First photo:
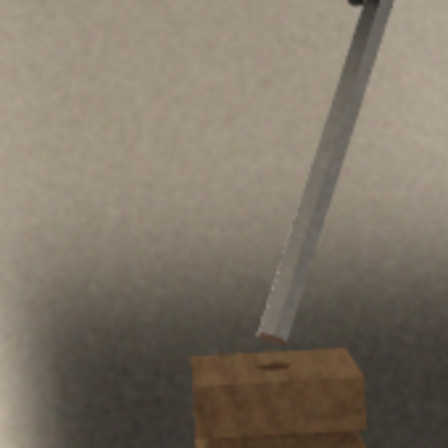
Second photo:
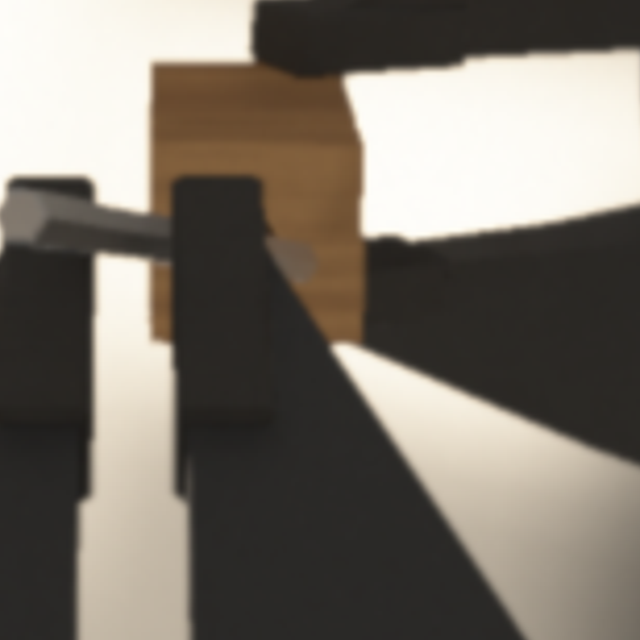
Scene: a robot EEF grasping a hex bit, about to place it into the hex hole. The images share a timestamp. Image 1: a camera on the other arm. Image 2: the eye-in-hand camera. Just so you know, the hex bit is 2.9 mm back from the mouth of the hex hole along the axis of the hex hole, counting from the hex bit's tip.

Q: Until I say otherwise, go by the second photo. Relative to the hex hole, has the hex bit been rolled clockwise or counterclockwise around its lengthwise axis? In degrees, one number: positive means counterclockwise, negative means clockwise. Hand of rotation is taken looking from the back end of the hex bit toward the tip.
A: +1

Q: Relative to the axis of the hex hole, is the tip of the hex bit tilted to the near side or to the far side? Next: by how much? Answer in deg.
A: far side, 25°

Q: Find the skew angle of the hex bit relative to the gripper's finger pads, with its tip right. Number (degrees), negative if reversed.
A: +18

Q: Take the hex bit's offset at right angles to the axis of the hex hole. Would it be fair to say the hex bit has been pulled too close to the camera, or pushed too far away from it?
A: pushed

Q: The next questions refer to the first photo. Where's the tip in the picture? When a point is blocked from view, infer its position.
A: (271, 339)

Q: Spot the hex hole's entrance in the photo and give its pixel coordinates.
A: (273, 366)

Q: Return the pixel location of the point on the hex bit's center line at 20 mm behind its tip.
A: (336, 134)

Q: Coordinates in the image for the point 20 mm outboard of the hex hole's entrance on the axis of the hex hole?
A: (264, 144)

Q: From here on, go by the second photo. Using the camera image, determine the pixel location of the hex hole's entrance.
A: (256, 244)

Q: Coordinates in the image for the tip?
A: (299, 262)

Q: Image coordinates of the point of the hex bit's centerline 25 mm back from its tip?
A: (195, 245)

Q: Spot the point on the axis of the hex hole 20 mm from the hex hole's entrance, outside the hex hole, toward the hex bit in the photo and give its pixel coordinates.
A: (272, 351)

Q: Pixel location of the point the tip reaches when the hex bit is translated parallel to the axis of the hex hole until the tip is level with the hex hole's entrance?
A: (296, 248)

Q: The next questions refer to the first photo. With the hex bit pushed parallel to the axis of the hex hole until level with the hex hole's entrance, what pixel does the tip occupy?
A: (272, 372)
